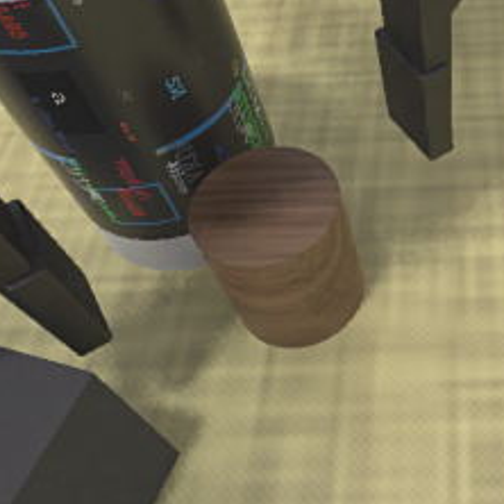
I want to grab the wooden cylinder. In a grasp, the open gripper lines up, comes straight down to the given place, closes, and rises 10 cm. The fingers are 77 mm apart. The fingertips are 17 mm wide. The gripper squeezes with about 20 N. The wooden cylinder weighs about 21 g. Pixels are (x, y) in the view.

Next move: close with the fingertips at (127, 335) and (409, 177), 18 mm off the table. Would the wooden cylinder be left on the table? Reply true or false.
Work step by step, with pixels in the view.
Way in: clear.
The fingers overlap it by 20 mm from their tips.
Width at the pads: 33 mm
Once gripped, the pads press on it head-on.
Weight: about 21 g
Center of mass: (284, 250), 2 mm horizontally from the middle of where it's gripped
The pads can hold that.
Answer: false
